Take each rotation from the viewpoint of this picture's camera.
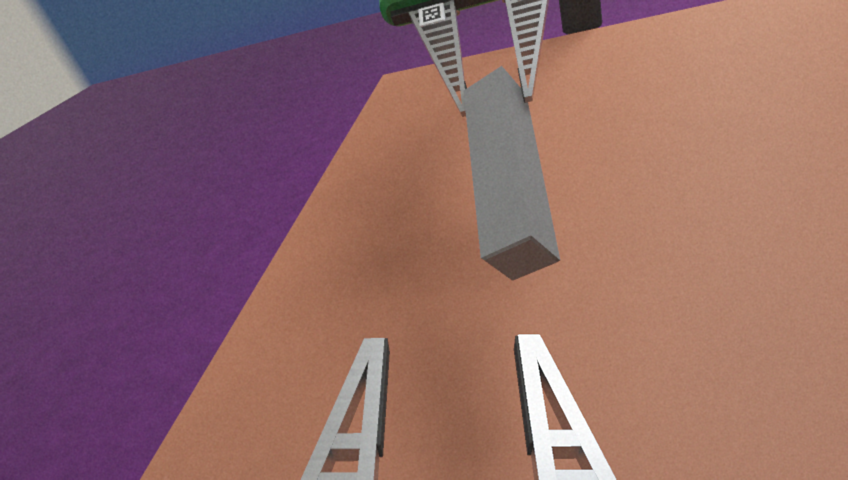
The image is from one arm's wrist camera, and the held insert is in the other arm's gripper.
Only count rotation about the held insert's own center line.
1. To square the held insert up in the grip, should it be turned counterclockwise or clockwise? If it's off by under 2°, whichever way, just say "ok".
clockwise
